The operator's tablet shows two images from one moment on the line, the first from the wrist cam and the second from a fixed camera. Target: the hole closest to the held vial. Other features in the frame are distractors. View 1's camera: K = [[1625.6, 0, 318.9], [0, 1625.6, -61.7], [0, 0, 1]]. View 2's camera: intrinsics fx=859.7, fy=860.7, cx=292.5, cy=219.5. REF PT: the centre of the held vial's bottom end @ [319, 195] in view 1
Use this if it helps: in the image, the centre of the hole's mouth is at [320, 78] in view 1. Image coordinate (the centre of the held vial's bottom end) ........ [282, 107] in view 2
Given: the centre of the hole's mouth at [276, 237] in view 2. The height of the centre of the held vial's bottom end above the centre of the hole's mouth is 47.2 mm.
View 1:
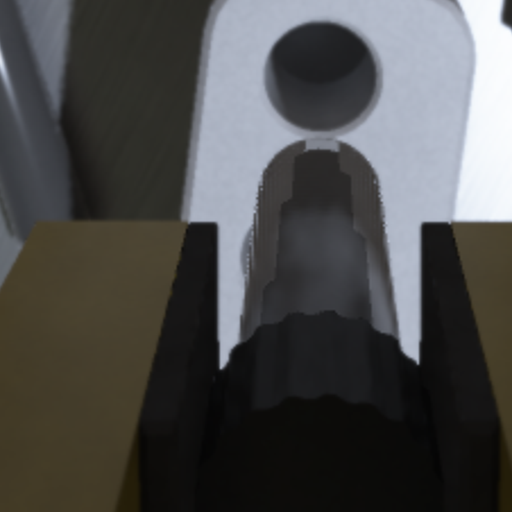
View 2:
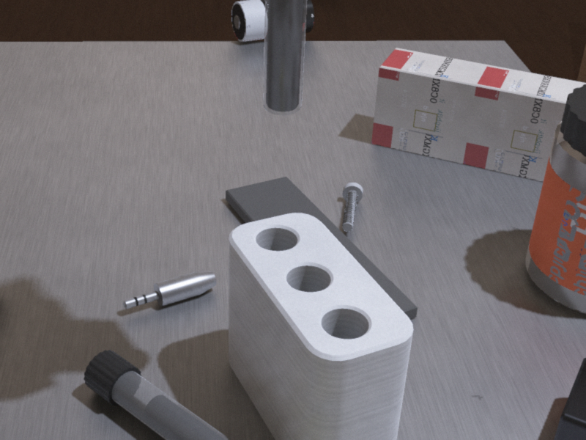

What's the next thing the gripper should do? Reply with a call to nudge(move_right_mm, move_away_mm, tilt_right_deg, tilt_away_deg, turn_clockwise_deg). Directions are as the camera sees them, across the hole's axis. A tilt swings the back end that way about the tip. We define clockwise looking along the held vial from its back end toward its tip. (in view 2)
nudge(-0.2, 0.4, 0, 0, 0)
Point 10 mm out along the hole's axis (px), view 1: [320, 97]
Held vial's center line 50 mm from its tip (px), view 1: [319, 428]
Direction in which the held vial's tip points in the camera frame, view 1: [0.00, -0.14, 0.99]
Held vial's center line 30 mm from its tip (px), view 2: [285, 10]
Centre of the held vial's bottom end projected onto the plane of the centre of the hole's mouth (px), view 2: [277, 238]
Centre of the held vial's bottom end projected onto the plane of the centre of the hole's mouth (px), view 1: [319, 81]
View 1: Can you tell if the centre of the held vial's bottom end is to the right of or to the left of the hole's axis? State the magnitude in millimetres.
Left, 0.1 mm
